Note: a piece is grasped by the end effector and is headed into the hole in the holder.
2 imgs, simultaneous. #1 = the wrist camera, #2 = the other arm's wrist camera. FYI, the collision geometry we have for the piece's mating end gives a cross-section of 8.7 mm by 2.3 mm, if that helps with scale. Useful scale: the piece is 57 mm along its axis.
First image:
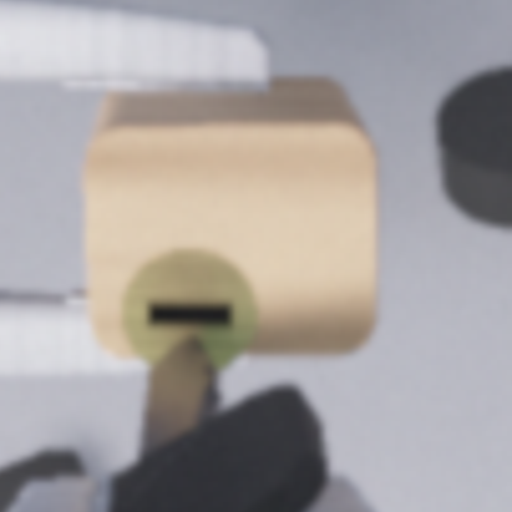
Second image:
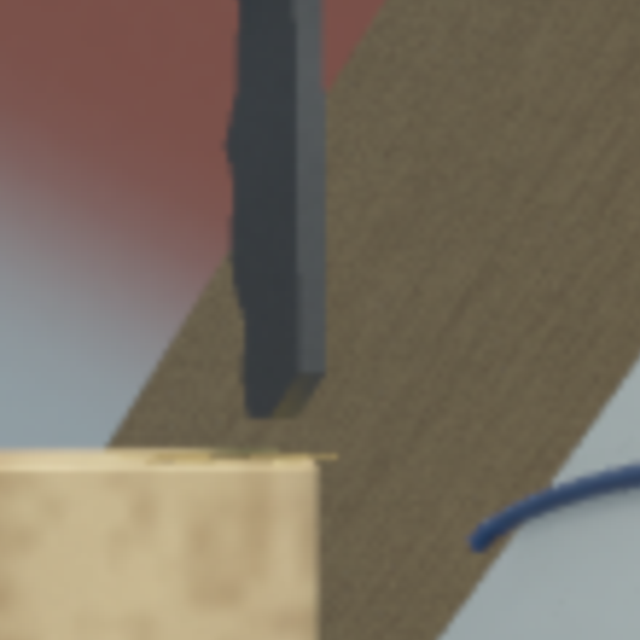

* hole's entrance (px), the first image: (189, 314)
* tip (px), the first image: (189, 348)
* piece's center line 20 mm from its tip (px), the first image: (186, 411)
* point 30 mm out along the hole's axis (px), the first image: (188, 408)
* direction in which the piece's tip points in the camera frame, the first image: [0.03, -0.26, 0.96]
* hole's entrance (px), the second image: (228, 458)
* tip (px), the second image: (272, 417)
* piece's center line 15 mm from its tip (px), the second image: (271, 193)
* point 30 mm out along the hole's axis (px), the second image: (225, 13)
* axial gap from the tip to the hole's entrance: 2.7 mm
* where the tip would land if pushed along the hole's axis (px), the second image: (272, 458)
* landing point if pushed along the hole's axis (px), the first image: (190, 340)

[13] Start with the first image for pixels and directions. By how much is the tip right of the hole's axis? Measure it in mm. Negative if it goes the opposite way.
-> 0.1

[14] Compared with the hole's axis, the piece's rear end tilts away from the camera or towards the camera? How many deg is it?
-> 0 degrees

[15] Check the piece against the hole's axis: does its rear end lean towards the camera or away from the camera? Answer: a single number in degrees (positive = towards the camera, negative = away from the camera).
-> 0

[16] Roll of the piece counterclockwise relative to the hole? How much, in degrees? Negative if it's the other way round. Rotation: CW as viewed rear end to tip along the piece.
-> 31

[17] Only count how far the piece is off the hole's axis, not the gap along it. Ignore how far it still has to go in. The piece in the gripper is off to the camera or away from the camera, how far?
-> Away from the camera, 3.0 mm.
